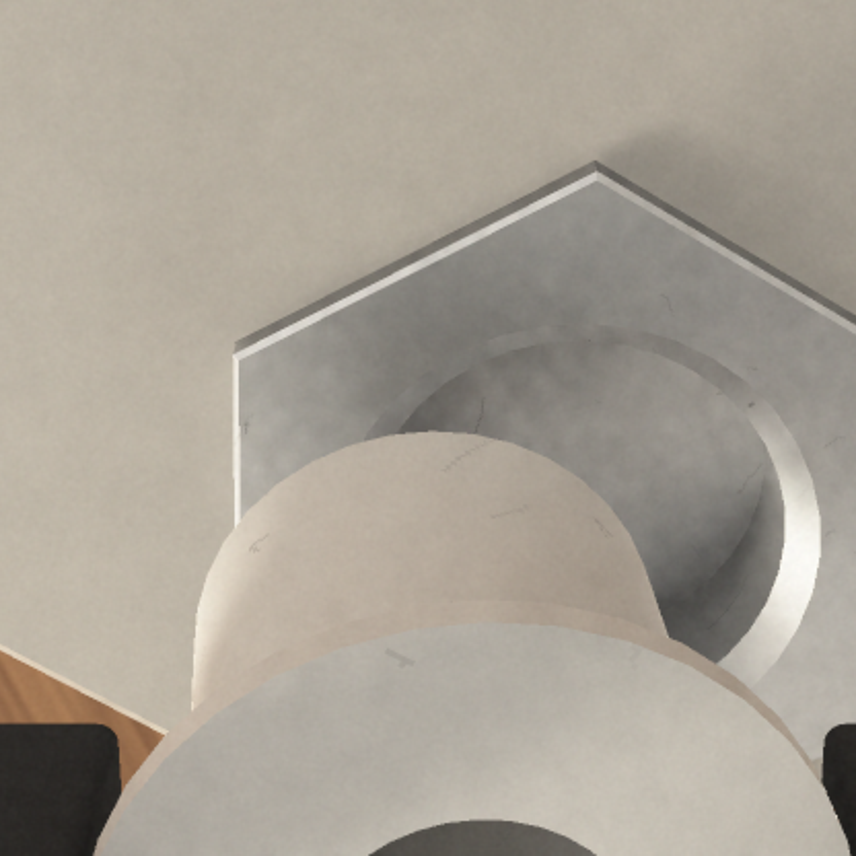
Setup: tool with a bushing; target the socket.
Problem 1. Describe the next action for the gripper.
Tilt the bushing's back end 5° left, pivoting on its leading end. Shift the bushing 9.6 mm right and 1.2 mm away from the camera. Then push it straight in.
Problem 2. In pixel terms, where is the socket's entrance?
[576, 548]
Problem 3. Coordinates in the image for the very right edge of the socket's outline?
[789, 542]
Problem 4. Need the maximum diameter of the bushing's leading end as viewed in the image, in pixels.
459
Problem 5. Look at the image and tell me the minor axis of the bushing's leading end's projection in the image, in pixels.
397
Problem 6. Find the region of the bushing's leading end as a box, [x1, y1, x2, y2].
[196, 433, 652, 831]
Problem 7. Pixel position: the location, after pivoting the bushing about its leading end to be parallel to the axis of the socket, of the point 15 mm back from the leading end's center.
[420, 785]
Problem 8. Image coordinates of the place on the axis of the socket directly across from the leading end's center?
[586, 653]
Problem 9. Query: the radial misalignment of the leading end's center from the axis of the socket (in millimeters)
9.7
